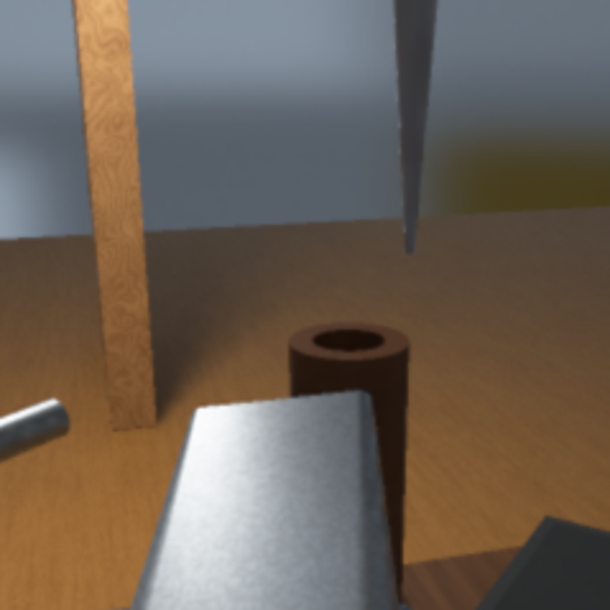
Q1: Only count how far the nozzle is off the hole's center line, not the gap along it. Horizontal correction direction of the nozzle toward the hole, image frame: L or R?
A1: L
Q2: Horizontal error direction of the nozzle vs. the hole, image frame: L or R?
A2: R
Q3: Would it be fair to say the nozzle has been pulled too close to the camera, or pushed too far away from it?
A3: pushed
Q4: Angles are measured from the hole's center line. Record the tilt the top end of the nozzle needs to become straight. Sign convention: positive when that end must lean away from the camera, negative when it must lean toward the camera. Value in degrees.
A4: 13°
